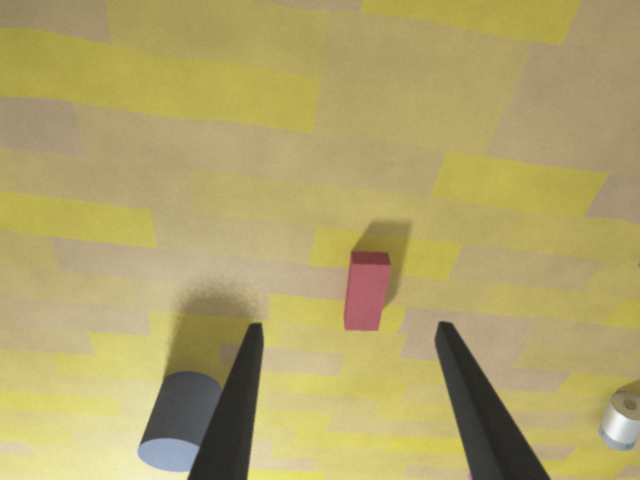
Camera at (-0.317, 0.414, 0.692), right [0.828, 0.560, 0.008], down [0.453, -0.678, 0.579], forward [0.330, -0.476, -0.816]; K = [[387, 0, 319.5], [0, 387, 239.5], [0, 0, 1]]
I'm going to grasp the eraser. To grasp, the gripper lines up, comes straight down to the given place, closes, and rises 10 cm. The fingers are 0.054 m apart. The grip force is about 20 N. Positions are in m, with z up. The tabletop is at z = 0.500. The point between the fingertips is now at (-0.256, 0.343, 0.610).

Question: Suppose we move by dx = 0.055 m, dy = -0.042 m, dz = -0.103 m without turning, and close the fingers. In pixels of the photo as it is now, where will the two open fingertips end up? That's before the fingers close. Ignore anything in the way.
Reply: (325, 276) and (411, 276)

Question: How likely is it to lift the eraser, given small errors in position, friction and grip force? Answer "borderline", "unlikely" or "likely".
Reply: likely

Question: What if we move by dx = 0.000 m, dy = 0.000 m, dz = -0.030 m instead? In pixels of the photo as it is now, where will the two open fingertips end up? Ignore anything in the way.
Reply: (272, 269) and (416, 269)

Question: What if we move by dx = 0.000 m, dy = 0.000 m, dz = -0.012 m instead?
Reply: (267, 304) and (427, 303)

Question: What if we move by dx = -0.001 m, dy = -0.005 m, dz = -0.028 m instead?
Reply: (263, 281) and (407, 280)

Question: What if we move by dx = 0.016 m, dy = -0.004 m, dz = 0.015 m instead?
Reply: (298, 398) and (479, 397)
